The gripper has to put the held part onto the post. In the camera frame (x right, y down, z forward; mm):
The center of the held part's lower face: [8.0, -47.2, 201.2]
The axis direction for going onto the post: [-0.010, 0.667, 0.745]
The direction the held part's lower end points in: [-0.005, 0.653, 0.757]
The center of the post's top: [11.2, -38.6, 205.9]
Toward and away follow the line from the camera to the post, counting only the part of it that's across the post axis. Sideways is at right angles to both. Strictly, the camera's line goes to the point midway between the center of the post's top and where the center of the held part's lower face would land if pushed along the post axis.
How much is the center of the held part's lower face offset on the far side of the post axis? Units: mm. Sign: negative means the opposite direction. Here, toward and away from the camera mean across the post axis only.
3.0
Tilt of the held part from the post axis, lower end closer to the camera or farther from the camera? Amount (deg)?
farther, 1°
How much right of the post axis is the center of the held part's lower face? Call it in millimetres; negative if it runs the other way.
-3.5
